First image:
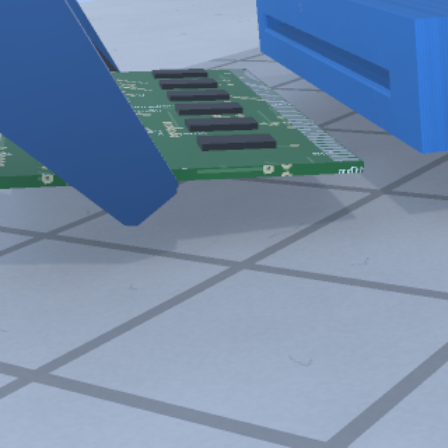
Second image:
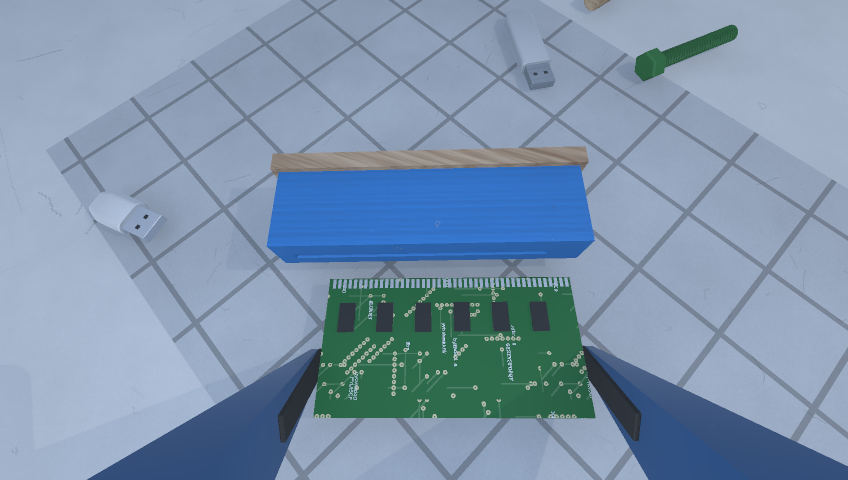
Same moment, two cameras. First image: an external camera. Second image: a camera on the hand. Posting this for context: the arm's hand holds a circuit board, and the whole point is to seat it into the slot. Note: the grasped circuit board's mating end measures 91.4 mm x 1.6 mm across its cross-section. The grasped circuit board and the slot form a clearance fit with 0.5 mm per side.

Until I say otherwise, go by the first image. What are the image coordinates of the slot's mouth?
(312, 46)
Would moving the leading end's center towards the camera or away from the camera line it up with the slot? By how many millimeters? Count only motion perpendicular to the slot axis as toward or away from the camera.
8.8 mm away
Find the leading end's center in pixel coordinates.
(292, 109)
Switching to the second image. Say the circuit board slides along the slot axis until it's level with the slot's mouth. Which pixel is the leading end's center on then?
(448, 261)
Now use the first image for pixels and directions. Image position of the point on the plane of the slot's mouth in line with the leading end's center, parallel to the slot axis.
(330, 104)
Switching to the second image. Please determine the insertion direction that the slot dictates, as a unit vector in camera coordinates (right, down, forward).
[-0.01, -0.93, 0.37]
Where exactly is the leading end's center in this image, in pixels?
(448, 278)
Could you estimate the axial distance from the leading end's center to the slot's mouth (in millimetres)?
6.8
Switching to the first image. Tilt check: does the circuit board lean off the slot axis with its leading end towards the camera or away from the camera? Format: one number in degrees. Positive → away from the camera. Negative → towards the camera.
0
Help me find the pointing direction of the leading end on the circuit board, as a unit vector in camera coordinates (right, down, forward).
[0.98, -0.03, 0.21]
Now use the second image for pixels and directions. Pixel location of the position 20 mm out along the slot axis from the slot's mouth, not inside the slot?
(420, 308)
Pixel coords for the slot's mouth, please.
(420, 254)
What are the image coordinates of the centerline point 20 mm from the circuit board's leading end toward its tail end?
(450, 330)
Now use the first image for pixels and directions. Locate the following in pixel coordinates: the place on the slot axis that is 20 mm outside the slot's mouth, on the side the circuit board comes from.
(204, 58)
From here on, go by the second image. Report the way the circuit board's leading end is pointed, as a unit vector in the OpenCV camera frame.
[0.00, -0.89, 0.45]
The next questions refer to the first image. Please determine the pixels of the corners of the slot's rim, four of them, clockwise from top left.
(264, 16), (385, 73), (386, 91), (265, 28)
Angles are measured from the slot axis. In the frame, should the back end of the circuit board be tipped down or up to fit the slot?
down
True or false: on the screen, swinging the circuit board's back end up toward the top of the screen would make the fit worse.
True
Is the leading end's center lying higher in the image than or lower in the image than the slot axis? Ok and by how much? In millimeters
10.7 mm lower
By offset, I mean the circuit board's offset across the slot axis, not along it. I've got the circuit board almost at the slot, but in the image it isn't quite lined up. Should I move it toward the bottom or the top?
top
